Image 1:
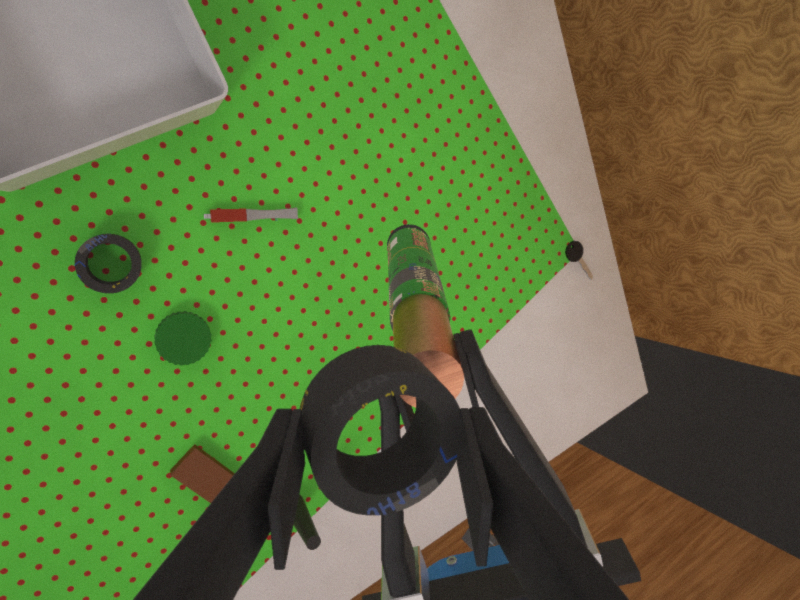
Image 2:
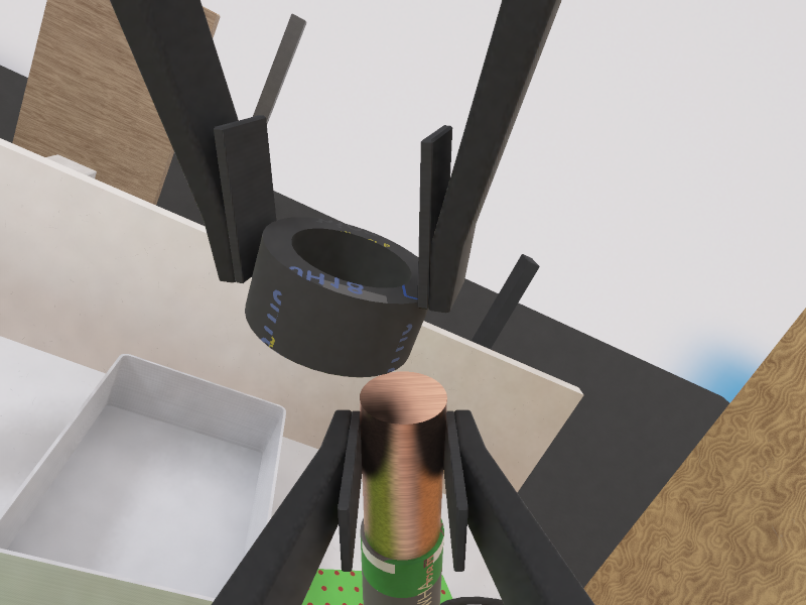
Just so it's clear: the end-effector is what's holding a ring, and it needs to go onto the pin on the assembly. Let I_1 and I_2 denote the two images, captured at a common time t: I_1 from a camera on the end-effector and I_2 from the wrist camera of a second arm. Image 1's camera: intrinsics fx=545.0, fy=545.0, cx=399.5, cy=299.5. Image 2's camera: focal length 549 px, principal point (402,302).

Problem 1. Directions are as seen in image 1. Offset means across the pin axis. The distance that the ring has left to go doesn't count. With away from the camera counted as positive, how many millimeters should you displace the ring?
1.4 mm
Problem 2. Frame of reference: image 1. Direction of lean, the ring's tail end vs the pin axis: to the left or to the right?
Right
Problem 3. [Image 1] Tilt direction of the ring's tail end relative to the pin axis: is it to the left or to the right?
Right
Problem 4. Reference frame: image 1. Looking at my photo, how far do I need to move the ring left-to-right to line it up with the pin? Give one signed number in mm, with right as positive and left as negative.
+19.7 mm
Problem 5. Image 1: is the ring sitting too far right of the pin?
no
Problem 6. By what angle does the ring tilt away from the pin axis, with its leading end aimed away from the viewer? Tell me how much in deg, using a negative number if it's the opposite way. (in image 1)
4.7
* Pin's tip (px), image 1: (429,380)
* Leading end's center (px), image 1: (369,411)
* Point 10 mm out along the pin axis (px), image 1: (432,397)
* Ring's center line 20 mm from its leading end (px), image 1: (390,445)
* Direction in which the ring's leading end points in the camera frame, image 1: [-0.33, -0.28, 0.90]
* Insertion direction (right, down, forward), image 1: [-0.03, -0.39, 0.92]
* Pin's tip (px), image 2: (403,396)
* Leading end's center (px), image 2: (330,325)
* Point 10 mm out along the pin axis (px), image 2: (403,363)
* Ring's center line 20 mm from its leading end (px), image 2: (352,256)
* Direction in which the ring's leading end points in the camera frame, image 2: [-0.33, 0.85, 0.42]
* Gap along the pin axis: 17.9 mm
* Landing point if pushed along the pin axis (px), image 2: (333,383)
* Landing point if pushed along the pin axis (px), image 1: (370,380)
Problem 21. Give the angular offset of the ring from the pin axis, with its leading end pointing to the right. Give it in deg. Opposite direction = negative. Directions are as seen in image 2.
-18.6
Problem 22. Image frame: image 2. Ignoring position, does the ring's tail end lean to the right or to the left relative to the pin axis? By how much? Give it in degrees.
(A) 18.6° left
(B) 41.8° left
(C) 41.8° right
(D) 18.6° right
D
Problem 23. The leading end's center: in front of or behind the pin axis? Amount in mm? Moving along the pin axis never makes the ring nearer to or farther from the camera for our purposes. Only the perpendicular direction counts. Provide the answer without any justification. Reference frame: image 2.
Behind, 7.1 mm
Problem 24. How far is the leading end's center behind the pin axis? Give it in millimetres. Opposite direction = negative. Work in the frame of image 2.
7.1
